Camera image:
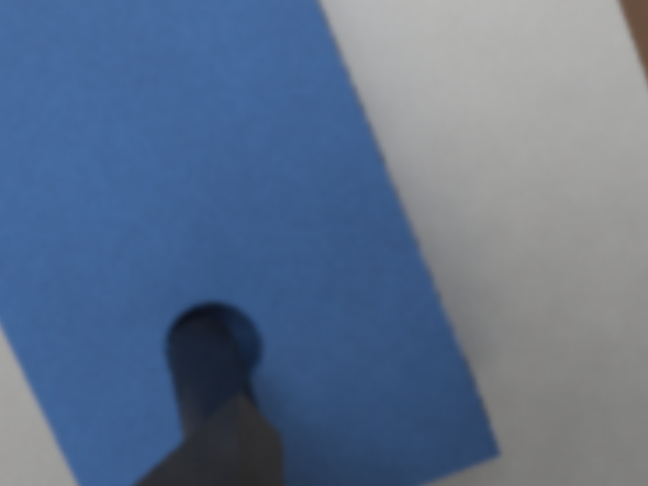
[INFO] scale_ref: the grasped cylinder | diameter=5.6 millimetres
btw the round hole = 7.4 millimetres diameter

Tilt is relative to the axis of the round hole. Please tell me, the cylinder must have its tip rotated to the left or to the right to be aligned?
To the right.
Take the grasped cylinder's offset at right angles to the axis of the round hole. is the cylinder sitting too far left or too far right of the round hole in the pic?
too far left
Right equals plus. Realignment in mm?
0.9 mm
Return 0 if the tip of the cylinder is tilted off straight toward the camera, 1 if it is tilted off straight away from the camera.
1
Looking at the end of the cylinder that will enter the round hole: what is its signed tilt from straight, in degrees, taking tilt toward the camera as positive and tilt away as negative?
-4.6°
